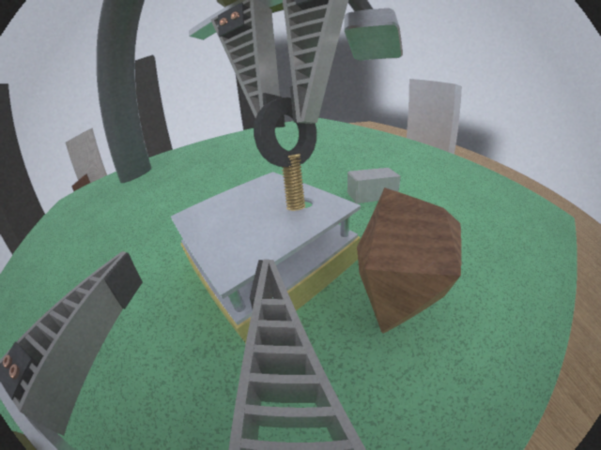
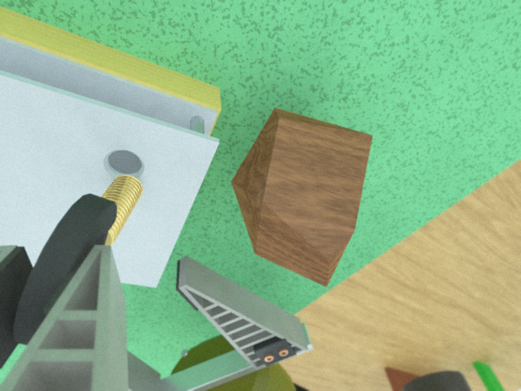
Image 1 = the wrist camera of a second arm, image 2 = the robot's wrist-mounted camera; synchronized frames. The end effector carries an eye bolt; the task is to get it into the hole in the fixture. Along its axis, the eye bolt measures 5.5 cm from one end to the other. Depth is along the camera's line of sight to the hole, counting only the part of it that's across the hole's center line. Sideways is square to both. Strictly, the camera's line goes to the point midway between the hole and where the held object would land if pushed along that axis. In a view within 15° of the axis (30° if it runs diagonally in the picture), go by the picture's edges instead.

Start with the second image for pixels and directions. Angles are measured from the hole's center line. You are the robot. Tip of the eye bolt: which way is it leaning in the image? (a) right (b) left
a
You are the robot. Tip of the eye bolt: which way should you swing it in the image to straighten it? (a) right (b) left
b
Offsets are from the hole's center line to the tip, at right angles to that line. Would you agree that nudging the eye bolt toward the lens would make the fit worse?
No
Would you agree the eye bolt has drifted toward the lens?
No
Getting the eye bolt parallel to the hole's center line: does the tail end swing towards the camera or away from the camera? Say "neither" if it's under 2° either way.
away
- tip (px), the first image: [295, 207]
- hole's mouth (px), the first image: [302, 202]
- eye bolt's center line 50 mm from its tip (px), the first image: [285, 108]
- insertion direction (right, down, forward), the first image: [0.07, 0.82, 0.57]
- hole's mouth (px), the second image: [124, 165]
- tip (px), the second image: [128, 187]
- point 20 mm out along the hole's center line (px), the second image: [111, 209]
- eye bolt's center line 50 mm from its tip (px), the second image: [45, 309]
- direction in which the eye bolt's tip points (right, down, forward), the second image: [0.00, -0.49, 0.87]
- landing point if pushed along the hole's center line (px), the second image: [129, 184]
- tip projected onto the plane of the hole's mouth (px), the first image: [296, 209]
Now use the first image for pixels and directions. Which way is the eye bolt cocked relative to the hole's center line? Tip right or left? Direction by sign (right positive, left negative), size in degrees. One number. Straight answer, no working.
1
